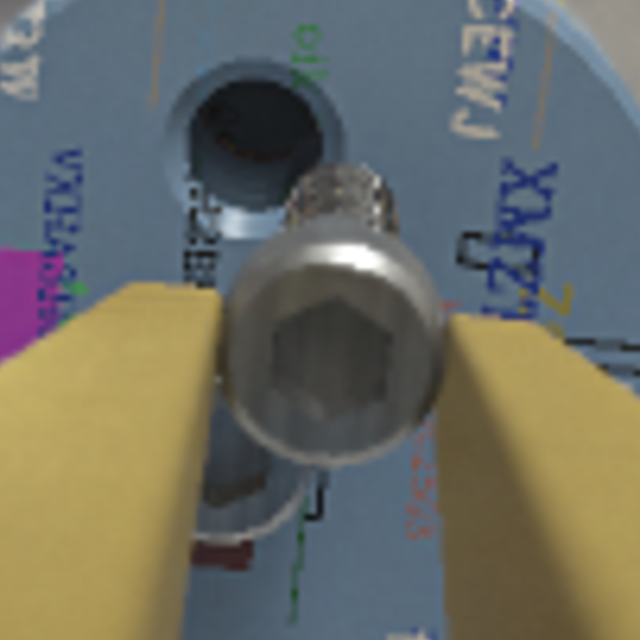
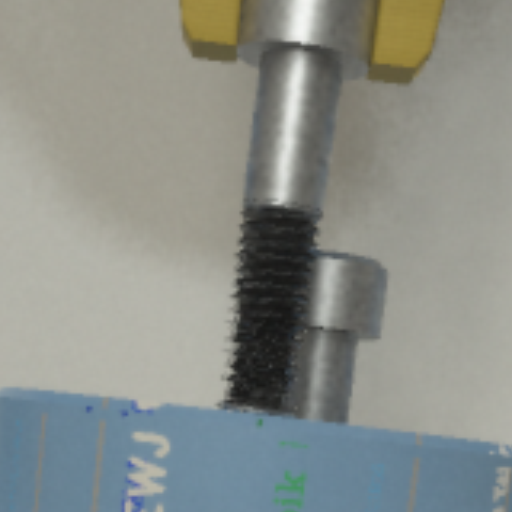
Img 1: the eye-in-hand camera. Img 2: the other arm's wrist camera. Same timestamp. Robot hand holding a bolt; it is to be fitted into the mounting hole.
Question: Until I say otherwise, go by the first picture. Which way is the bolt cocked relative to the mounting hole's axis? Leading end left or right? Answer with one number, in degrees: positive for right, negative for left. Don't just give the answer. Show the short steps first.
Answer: Leading end at (340, 216)
30 mm back along its center line: (333, 316)
If it were straight, that would be at (342, 334)
The difference has a component of 9.5 px left
At about 17.48 px/mm, that's 9.5 / 17.48 = 0.5 mm
Its rear end leans asin(0.5 / 30) = 1° that way, so its leading end points right
Answer: 1
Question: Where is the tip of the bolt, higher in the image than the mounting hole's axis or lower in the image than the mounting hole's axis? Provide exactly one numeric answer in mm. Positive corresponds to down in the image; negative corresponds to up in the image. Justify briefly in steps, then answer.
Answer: Leading end at (340, 216), mounting hole at (254, 150)
Gap along the axis ≈ 0.3 mm
Pushed straight in, it lands at (340, 215)
Its miss has a component of 64.9 px down in the image
Scale that way ≈ 14.08 px/mm
Offset = 64.9 / 14.08 = 4.6 mm
Answer: 4.6
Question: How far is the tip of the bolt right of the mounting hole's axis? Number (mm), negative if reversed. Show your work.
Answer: Leading end at (340, 216), mounting hole at (254, 150)
Gap along the axis ≈ 0.3 mm
Pushed straight in, it lands at (340, 215)
Its miss has a component of 86.5 px right
Scale that way ≈ 14.45 px/mm
Offset = 86.5 / 14.45 = 6.0 mm
Answer: 6.0
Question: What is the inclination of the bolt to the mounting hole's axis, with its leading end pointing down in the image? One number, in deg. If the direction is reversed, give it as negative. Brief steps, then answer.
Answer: Leading end at (340, 216)
30 mm back along its center line: (333, 316)
If it were straight, that would be at (342, 334)
The difference has a component of 17.7 px up in the image
At about 16.68 px/mm, that's 17.7 / 16.68 = 1.1 mm
Its rear end leans asin(1.1 / 30) = 2° that way, so its leading end points down in the image
Answer: 2
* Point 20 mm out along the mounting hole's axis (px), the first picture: (243, 216)
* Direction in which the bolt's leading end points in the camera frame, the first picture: [0.02, -0.29, 0.96]
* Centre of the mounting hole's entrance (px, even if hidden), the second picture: (322, 423)
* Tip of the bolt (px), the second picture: (254, 412)
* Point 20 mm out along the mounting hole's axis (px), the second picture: (349, 204)
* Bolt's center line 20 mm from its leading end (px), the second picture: (283, 200)
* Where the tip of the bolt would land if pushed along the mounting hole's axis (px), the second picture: (254, 415)
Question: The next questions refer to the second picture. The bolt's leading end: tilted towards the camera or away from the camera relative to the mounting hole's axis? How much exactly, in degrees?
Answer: 2 degrees away
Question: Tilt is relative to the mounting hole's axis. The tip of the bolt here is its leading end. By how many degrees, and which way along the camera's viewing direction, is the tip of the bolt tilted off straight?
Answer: 2° away from the camera
